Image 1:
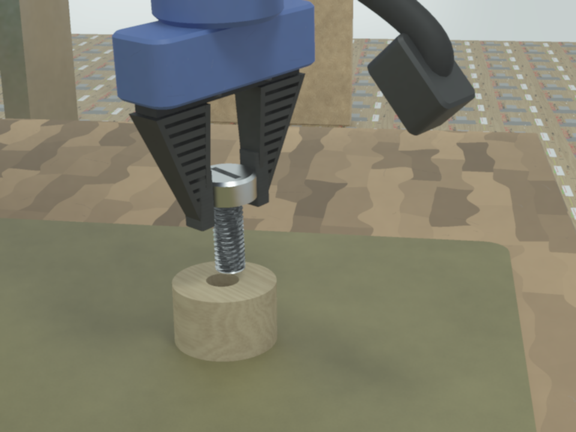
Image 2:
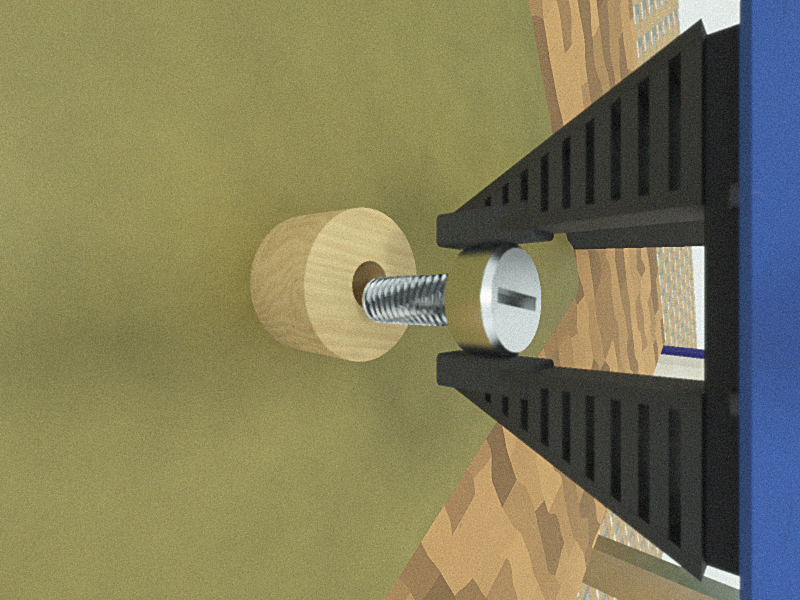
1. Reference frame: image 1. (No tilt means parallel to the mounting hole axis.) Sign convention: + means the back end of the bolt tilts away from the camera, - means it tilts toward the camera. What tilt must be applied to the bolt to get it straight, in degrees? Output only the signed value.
+3

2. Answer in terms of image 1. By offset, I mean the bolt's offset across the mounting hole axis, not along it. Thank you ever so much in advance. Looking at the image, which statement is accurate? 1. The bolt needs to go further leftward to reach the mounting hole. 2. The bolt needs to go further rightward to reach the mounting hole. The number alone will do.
1

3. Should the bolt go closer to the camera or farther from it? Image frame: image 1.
Closer

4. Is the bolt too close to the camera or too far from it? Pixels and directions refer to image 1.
Too far

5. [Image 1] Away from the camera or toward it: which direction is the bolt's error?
Away from the camera.
